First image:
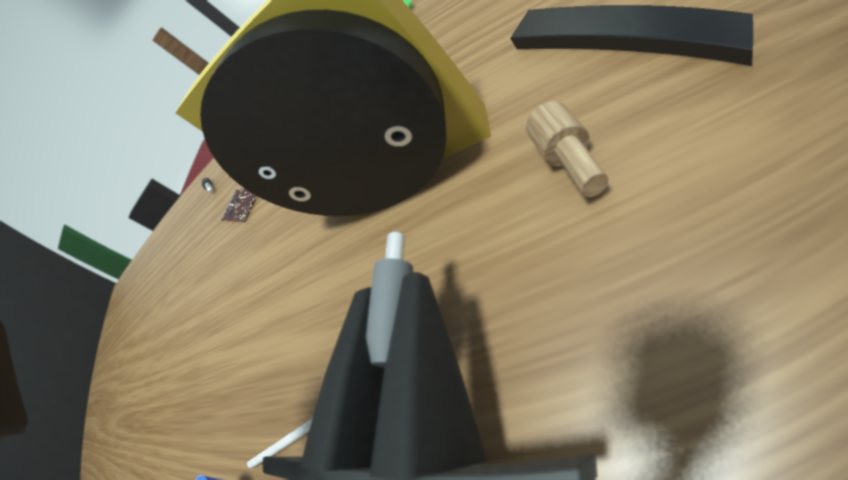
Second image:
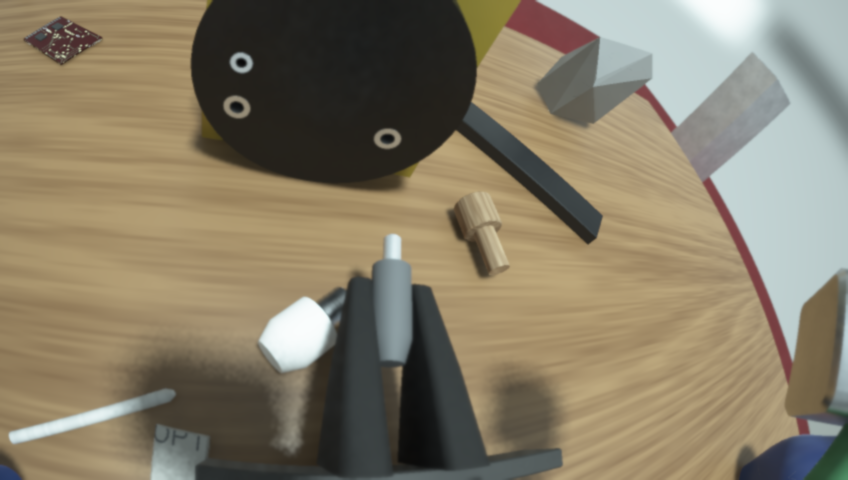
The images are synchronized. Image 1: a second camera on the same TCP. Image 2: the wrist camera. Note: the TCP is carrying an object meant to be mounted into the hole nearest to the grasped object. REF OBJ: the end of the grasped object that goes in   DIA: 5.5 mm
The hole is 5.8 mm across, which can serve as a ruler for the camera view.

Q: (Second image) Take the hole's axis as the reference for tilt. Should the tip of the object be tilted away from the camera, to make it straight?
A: No
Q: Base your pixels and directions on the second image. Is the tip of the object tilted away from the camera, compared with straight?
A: Yes
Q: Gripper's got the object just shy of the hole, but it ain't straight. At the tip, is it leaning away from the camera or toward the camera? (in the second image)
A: Away
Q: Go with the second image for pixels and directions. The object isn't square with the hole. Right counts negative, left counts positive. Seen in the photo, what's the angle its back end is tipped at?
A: 3°
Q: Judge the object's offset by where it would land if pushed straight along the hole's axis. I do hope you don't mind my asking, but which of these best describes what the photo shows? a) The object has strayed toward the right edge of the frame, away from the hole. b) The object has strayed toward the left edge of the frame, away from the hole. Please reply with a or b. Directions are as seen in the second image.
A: a
